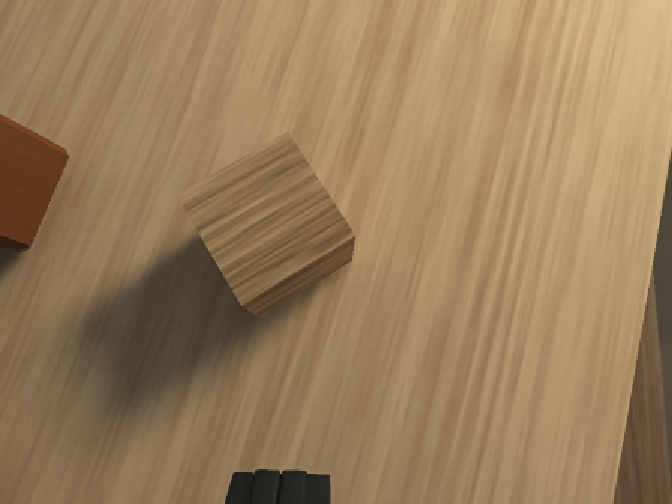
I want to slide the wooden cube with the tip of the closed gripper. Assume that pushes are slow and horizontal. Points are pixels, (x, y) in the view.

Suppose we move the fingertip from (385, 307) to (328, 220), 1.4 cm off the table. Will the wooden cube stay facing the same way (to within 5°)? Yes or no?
No
